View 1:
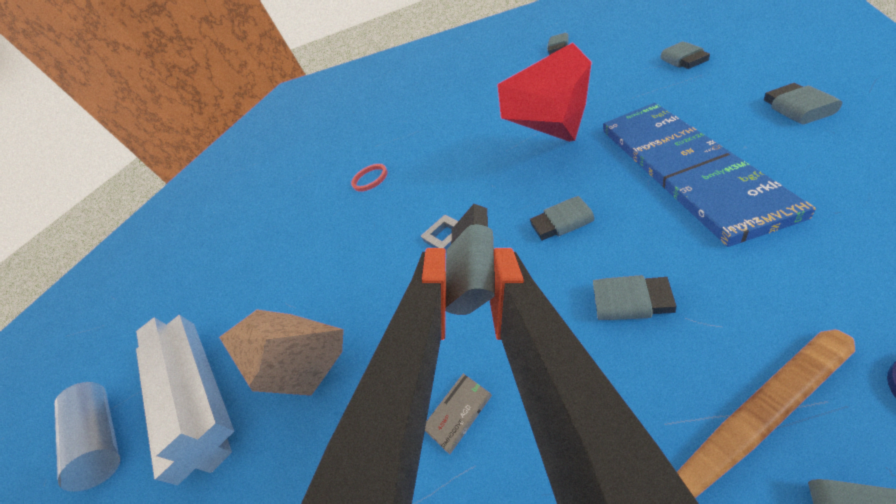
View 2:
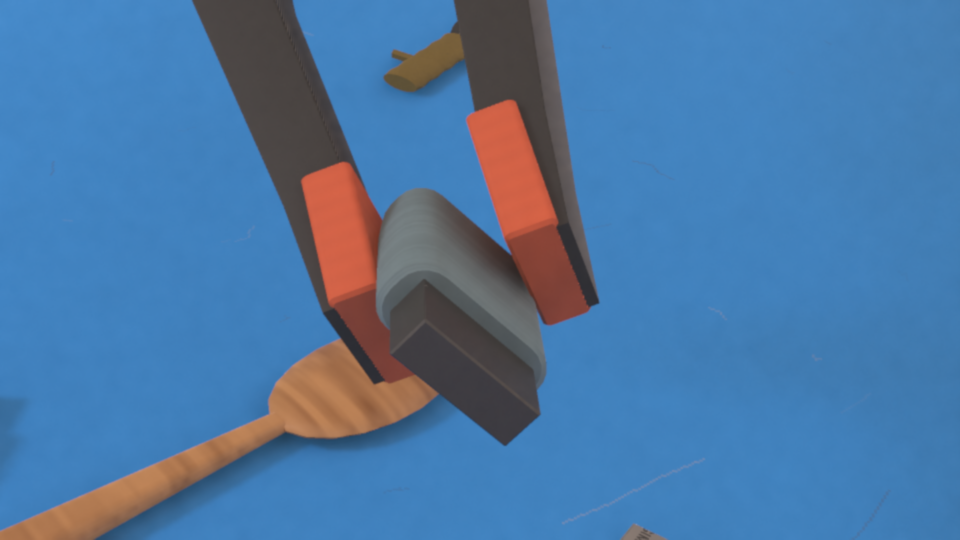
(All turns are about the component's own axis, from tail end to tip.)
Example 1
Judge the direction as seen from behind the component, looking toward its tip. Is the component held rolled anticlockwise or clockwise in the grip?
Clockwise
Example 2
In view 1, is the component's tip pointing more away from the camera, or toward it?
Away
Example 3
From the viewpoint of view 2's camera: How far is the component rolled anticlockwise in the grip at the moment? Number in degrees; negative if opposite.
+26
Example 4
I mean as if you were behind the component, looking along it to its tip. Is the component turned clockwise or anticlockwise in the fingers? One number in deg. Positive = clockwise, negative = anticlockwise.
+26
